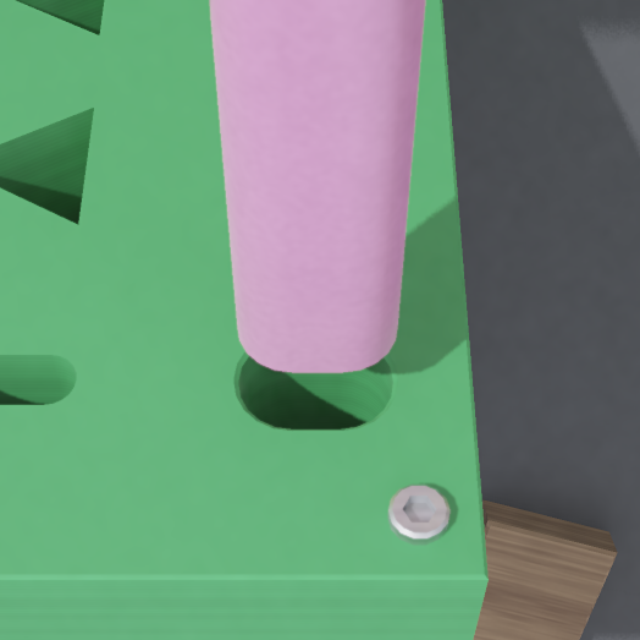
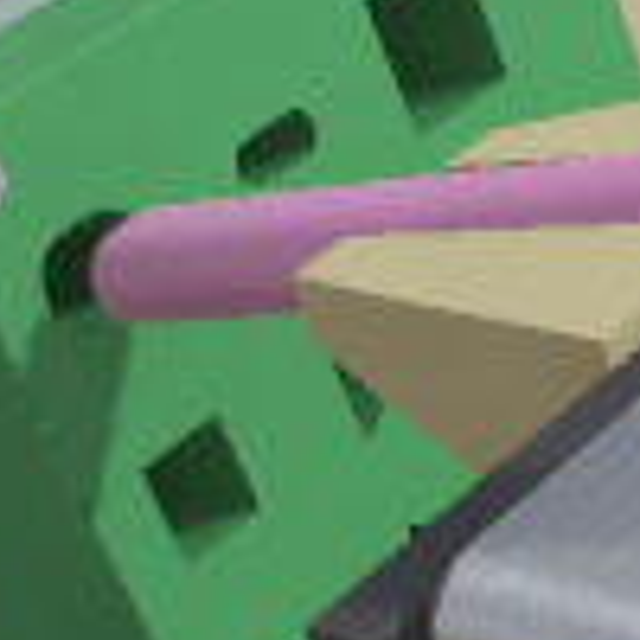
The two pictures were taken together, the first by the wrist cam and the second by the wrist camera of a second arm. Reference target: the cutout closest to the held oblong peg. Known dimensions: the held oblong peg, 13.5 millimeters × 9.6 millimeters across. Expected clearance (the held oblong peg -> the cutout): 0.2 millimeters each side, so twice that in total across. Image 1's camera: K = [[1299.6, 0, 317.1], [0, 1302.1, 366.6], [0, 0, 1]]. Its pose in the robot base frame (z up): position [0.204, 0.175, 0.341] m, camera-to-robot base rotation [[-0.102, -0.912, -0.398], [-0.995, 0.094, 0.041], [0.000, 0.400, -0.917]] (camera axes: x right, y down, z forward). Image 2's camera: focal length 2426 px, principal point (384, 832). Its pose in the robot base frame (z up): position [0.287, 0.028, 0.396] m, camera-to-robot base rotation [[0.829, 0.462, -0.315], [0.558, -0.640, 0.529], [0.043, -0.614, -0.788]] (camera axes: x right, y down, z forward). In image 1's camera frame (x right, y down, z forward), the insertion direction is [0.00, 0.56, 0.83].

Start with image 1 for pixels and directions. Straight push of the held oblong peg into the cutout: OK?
Yes. It's lined up and straight, so slide it straight in.
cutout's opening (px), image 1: (315, 379)
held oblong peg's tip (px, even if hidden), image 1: (317, 328)
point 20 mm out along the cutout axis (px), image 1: (315, 236)
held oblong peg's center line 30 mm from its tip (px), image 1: (317, 59)
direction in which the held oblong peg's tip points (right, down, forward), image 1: [0.00, 0.56, 0.83]
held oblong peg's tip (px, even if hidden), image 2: (142, 266)
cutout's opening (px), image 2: (97, 270)
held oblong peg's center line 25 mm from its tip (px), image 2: (304, 252)
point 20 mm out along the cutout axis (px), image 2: (218, 258)
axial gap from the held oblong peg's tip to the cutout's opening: 8 mm
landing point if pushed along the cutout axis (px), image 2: (96, 270)
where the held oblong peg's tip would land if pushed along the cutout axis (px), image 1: (317, 379)
